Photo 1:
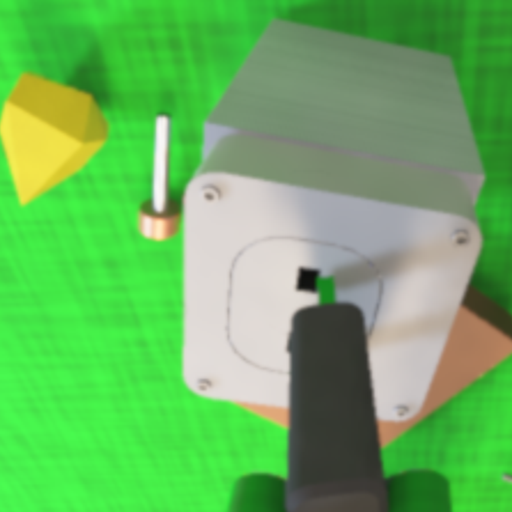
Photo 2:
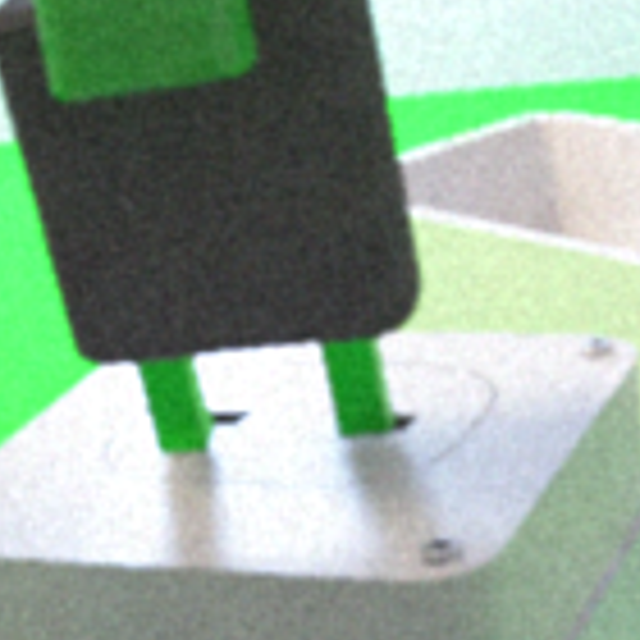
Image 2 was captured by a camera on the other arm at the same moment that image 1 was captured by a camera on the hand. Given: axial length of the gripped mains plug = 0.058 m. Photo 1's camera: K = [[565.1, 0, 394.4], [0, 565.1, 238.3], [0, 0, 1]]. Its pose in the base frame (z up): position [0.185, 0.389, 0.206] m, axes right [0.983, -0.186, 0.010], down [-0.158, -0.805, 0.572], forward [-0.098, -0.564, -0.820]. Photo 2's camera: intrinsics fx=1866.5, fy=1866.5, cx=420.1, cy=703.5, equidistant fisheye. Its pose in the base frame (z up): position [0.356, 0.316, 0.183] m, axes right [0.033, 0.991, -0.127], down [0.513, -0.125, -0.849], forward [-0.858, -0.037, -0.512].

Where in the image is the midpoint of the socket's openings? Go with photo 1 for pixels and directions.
(302, 313)
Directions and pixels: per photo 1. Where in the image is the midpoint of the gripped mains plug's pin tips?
(330, 318)
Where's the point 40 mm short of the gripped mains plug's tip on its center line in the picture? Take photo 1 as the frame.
(338, 459)
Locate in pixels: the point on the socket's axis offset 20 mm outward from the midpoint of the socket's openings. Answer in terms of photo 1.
(291, 374)
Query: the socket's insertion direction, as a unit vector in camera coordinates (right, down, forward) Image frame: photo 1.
[-0.01, -0.57, 0.82]
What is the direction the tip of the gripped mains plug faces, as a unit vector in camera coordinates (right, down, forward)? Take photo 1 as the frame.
[-0.13, -0.58, 0.80]
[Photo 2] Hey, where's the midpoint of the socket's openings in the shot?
(298, 419)
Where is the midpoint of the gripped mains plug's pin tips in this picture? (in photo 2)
(276, 438)
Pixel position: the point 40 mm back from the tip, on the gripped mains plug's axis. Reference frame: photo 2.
(203, 125)
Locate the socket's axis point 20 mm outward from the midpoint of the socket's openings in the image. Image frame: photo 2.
(272, 264)
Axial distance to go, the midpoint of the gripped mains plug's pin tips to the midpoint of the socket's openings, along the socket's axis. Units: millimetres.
1 mm
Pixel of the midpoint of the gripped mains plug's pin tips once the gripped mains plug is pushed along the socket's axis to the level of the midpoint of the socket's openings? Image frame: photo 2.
(277, 443)
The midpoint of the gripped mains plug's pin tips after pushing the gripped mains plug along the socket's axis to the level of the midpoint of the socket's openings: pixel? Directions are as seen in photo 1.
(330, 316)
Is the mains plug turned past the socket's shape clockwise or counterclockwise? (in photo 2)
counterclockwise
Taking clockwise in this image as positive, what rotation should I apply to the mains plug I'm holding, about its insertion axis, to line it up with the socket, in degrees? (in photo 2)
+14°
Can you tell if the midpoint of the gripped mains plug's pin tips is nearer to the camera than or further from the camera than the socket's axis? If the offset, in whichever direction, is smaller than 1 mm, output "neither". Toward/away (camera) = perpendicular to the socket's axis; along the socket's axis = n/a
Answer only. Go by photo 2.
Nearer
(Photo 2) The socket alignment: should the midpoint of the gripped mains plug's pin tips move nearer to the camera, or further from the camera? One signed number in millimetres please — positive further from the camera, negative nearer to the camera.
7
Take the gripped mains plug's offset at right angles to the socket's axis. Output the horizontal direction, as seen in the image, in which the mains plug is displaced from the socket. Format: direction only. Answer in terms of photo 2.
left
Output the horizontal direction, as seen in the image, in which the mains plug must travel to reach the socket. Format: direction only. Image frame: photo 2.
right
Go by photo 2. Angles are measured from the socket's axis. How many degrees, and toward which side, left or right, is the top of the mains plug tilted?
3 degrees, left
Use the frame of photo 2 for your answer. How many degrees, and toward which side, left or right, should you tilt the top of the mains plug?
3 degrees, right
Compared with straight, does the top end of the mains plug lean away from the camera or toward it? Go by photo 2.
toward
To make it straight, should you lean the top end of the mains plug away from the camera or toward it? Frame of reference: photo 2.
away
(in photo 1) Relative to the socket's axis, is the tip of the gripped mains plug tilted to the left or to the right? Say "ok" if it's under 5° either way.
Left
